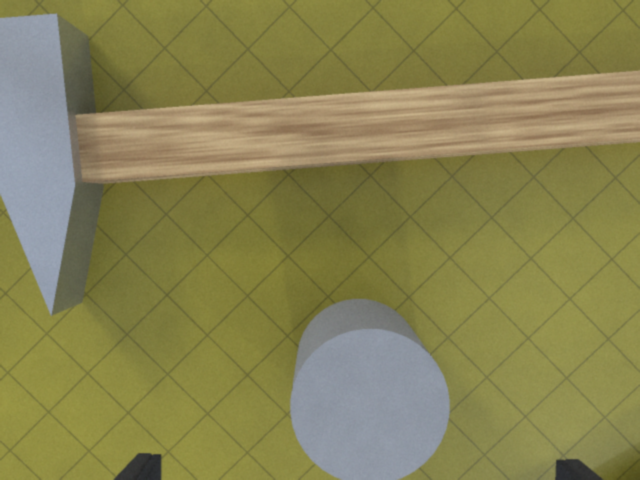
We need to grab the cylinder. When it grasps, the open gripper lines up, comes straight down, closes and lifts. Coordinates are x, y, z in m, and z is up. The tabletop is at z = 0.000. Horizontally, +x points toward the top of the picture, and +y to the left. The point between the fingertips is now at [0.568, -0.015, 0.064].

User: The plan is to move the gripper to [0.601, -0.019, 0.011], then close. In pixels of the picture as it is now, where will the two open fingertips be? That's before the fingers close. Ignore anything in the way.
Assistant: [216, 299] and [503, 303]

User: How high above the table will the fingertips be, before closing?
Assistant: 0.011 m

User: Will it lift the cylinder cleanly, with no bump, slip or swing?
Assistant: No
